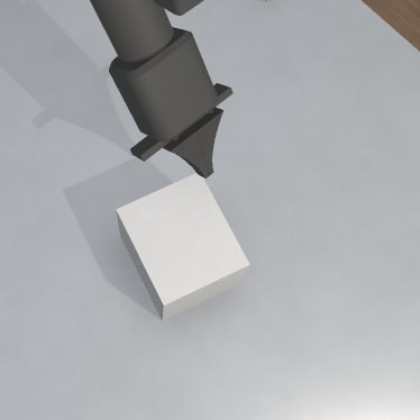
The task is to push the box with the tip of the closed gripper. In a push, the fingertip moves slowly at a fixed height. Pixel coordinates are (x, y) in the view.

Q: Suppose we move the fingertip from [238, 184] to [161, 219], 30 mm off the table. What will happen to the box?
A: It slides, and turns counterclockwise by about 45° (seen from above).
